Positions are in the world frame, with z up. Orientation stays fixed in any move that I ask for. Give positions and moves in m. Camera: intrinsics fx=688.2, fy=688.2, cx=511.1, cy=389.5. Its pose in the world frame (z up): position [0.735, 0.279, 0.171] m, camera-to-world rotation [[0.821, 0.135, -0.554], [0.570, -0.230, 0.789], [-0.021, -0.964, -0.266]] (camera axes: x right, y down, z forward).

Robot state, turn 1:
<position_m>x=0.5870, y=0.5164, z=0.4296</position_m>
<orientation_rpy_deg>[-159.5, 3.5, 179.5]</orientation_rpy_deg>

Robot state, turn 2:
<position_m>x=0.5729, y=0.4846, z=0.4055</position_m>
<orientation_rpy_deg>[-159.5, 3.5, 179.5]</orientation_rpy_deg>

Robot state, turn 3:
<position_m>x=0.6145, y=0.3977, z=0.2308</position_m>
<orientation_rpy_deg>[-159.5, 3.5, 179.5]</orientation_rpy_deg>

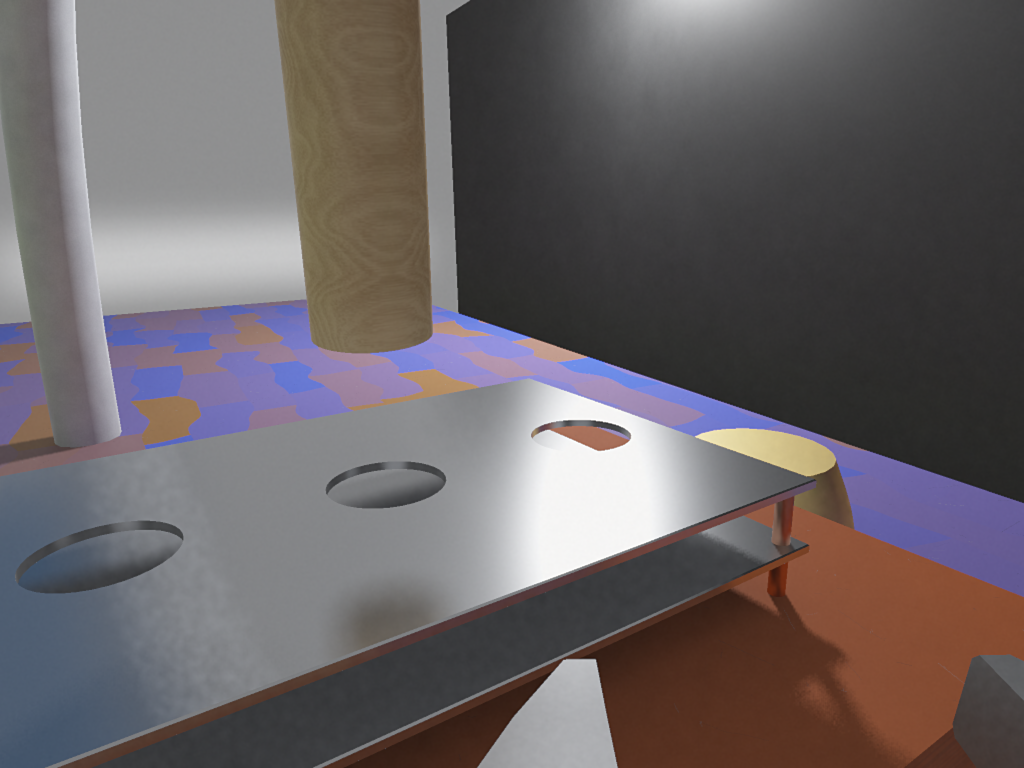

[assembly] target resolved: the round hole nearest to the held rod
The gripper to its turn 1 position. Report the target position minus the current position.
x=-0.0275, y=0.1187, z=0.1988

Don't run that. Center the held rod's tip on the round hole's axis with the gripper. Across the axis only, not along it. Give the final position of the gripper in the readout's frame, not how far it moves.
x=0.6163, y=0.3969, z=0.2308
